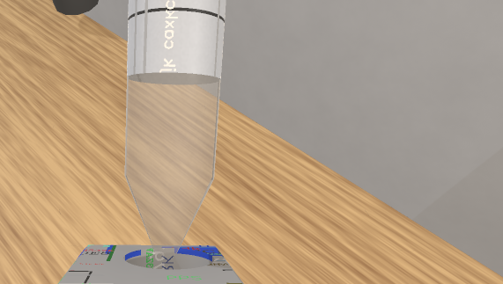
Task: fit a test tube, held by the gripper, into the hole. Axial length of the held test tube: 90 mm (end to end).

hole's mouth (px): (168, 257)
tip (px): (165, 253)
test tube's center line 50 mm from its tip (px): (174, 54)
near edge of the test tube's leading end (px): (165, 256)
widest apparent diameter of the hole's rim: 91 px
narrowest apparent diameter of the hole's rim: 21 px
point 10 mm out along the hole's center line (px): (169, 220)
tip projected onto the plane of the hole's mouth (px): (165, 257)
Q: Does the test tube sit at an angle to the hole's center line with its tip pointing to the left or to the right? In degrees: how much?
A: left, 2°
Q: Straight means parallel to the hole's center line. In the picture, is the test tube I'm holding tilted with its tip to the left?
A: Yes
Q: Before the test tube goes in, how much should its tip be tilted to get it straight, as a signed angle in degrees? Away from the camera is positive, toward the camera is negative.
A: -4°
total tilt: 4°
